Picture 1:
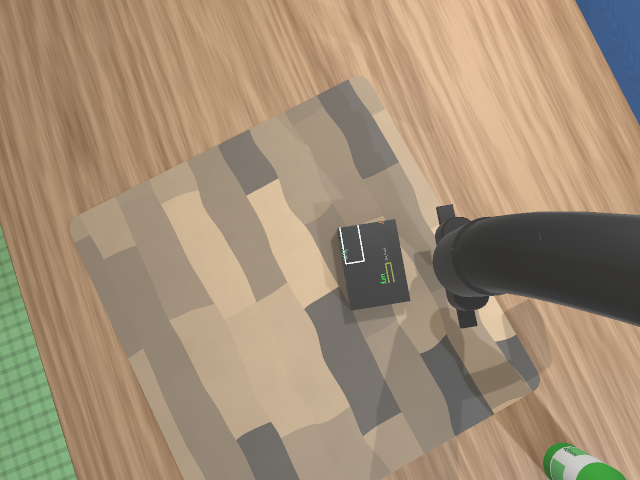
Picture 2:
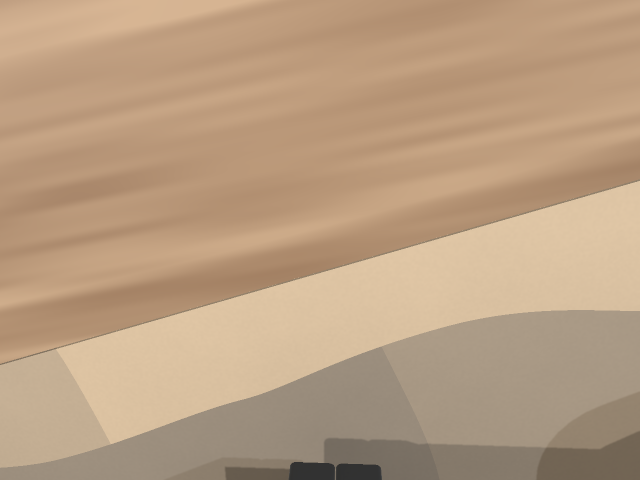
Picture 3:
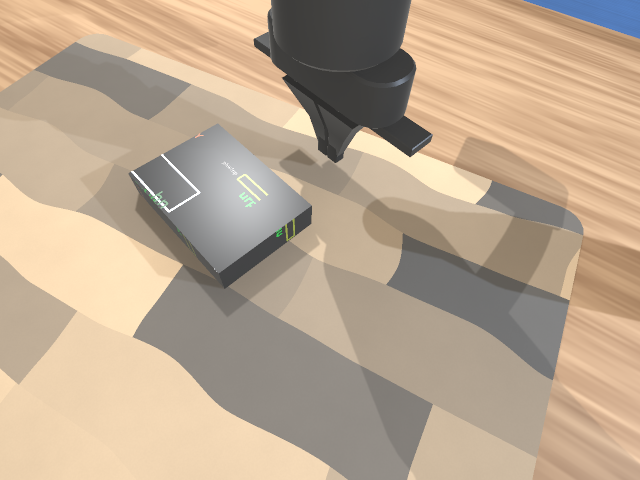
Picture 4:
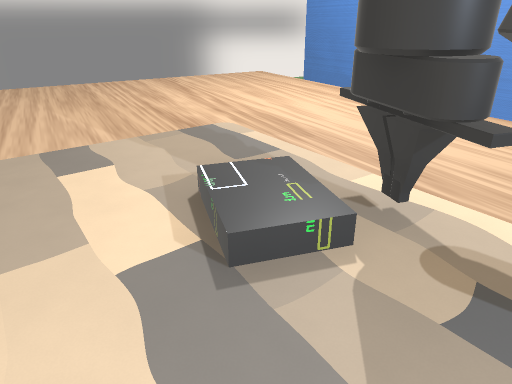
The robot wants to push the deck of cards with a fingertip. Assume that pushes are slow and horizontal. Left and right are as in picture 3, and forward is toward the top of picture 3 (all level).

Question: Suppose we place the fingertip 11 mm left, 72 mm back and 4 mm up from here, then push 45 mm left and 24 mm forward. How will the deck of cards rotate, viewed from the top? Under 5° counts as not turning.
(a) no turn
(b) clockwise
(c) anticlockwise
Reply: a
